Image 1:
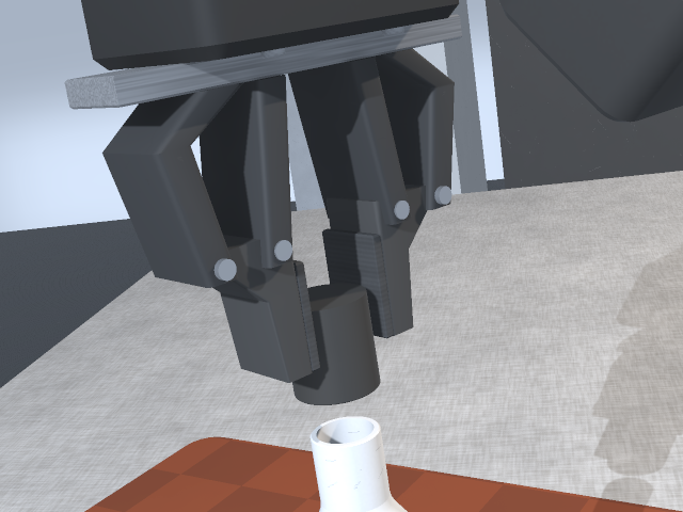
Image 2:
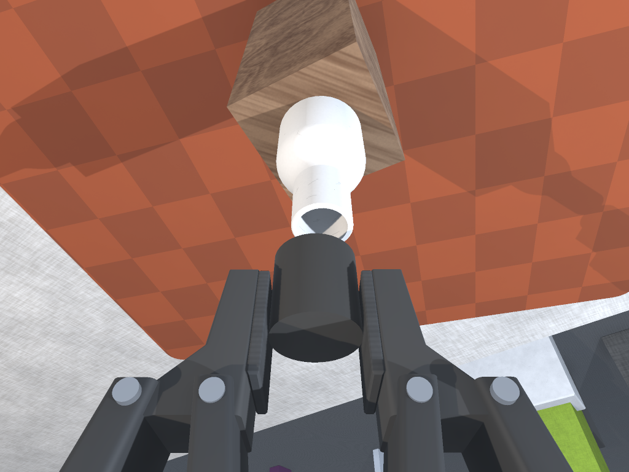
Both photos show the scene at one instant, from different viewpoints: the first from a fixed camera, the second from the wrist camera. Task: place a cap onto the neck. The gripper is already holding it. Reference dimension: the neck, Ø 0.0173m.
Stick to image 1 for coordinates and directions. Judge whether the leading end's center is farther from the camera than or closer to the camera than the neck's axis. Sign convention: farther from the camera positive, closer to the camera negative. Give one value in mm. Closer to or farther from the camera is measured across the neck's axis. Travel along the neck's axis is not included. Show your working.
Image 1: leading end at (337, 387), neck at (345, 430)
Image 2: leading end at (315, 261), neck at (322, 227)
Let g be the gap along the axis, d the offset away from image 1's camera, and s the offset to the right in image 1
s ≈ -0.2 mm
In image 1 it looks 10.5 mm out along the axis: 0.91 g + 0.41 d = 10.5
In image 2 it looks -2.1 mm across the axis (right is positive): -0.64 d - 0.77 s = -2.1
Solving: g = 10.0 mm, d = 3.5 mm
=> 3.5
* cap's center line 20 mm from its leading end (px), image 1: (324, 310)
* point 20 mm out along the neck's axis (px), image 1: (333, 354)
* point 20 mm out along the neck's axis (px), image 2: (323, 283)
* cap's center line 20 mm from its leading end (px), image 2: (315, 325)
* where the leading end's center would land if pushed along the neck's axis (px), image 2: (314, 235)
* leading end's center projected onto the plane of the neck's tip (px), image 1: (343, 425)
